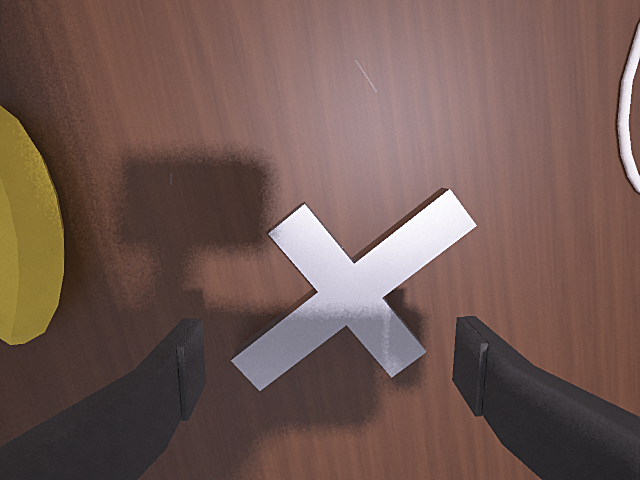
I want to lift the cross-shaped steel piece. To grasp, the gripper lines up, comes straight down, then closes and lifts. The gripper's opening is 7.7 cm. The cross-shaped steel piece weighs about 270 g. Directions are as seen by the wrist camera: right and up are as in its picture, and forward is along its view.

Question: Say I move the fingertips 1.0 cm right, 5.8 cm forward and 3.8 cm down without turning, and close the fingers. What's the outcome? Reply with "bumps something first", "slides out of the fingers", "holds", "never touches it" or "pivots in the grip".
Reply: bumps something first

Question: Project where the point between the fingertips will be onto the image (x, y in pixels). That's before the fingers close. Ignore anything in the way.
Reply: [348, 399]

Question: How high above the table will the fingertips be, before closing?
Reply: 0.7 cm
